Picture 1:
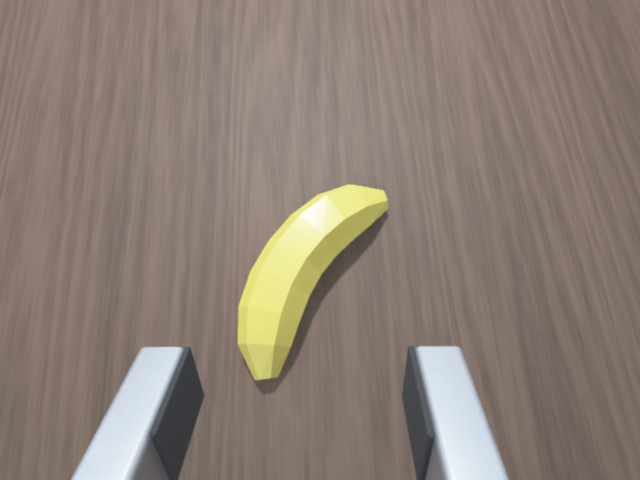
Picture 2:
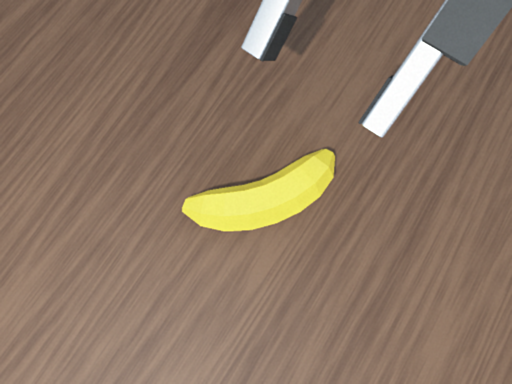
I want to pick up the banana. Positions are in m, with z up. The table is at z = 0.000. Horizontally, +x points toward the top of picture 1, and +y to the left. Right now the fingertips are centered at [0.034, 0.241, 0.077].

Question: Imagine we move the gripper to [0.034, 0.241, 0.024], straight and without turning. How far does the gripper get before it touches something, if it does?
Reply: All the way
